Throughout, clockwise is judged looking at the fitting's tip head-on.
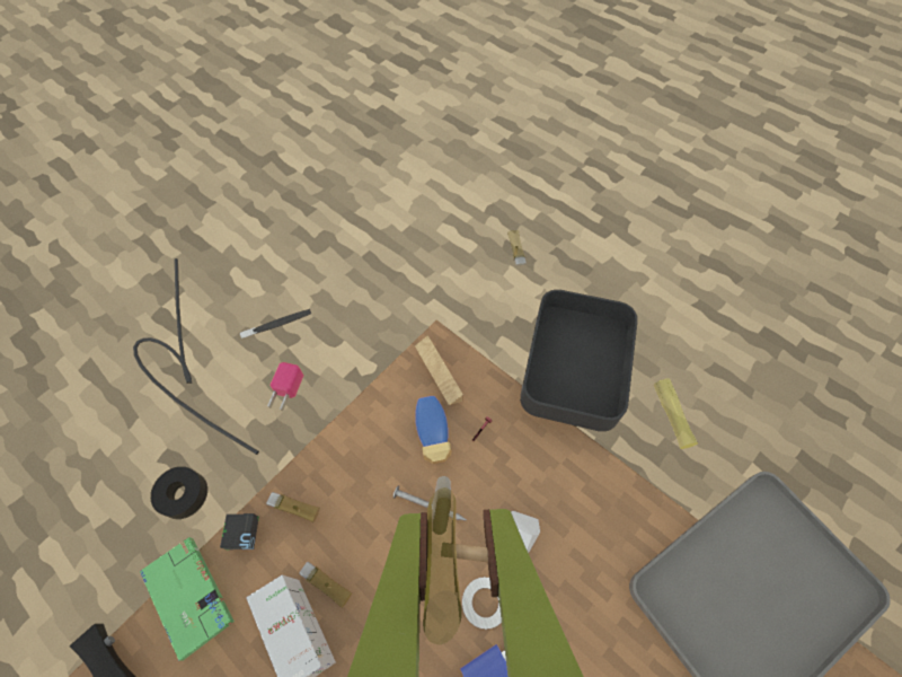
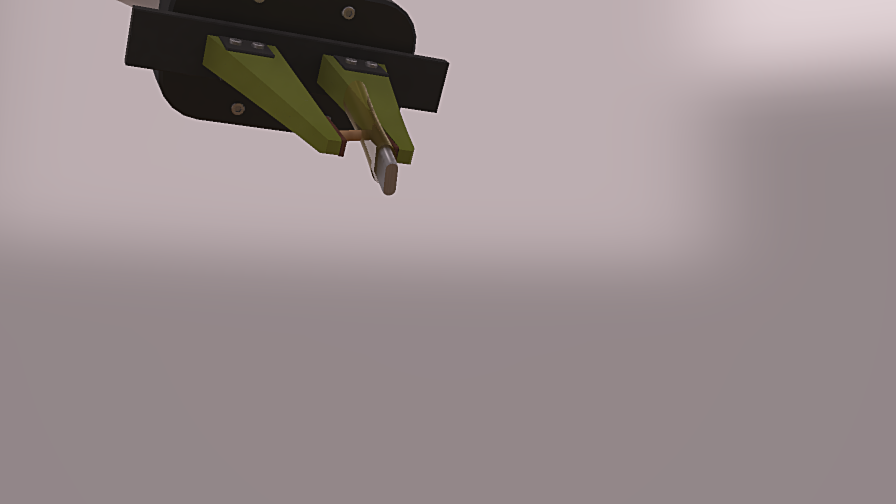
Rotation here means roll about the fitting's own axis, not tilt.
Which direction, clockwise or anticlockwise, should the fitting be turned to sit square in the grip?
clockwise
